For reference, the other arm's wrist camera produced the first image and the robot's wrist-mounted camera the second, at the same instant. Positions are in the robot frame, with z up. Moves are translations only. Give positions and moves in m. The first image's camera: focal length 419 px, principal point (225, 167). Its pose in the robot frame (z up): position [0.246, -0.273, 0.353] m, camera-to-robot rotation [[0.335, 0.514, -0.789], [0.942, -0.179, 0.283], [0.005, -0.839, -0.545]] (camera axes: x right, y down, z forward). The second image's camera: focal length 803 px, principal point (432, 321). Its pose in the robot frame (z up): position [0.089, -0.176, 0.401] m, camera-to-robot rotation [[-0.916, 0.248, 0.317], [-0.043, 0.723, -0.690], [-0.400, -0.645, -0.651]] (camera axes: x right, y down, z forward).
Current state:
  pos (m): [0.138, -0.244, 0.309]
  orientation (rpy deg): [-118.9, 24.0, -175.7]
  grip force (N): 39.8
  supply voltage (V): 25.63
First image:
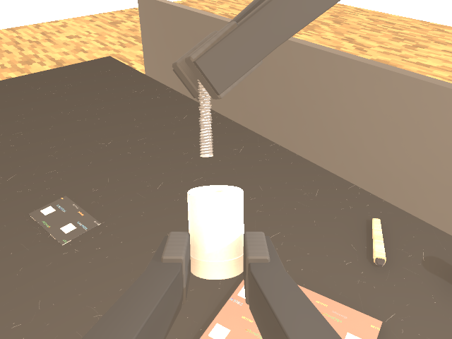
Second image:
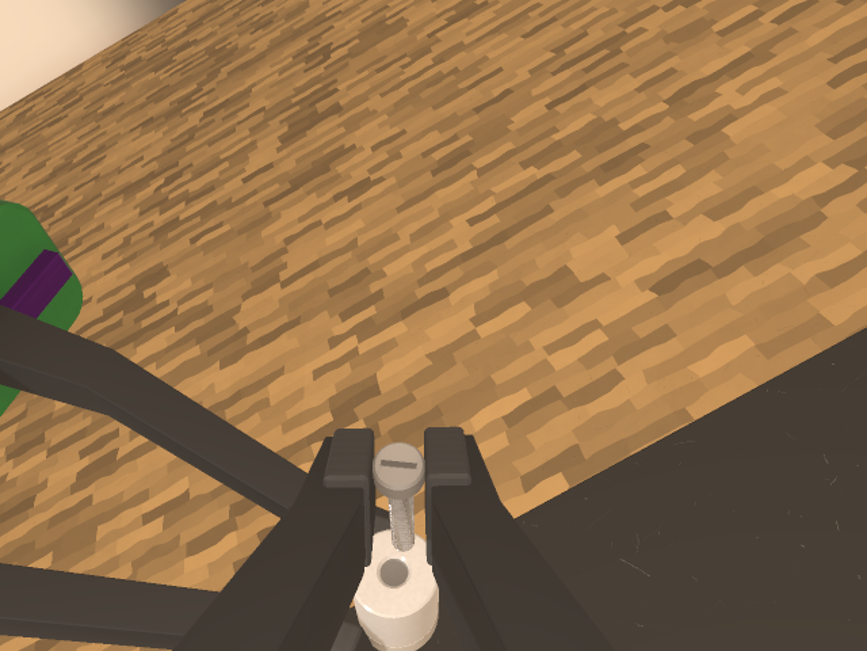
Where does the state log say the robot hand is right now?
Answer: [0.138, -0.244, 0.309]
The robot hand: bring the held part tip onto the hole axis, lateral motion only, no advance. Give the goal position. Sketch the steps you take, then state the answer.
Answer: Now at [0.138, -0.244, 0.309]
Move by [0.002, 0.002, 0.001]
x: 0.138 + 0.002 = 0.140
y: -0.244 + 0.002 = -0.242
z: 0.309 + 0.001 = 0.310
Answer: [0.140, -0.242, 0.310]
